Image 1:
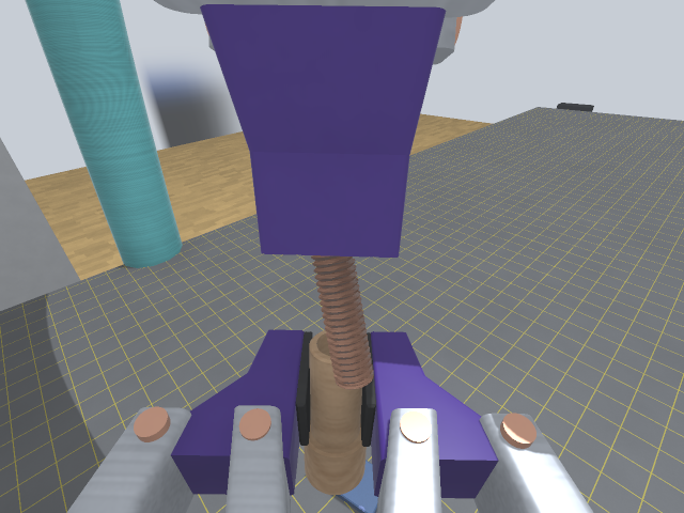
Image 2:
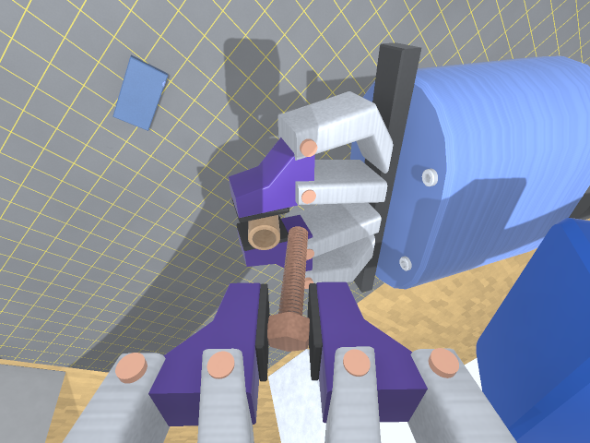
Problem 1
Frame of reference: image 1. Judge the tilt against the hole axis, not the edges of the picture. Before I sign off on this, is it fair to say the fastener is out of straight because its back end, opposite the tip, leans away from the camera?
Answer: Yes
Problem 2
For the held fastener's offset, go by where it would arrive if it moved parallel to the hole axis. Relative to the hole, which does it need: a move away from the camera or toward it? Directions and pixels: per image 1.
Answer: away
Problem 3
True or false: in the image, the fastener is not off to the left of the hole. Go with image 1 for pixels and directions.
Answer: True
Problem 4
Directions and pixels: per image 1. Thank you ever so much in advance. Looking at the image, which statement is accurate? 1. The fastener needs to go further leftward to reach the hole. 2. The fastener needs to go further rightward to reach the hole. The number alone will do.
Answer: 1
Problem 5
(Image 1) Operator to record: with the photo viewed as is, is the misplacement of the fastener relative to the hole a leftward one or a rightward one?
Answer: Rightward
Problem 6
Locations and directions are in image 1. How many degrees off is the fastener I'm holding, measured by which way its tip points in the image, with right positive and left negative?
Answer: 11°
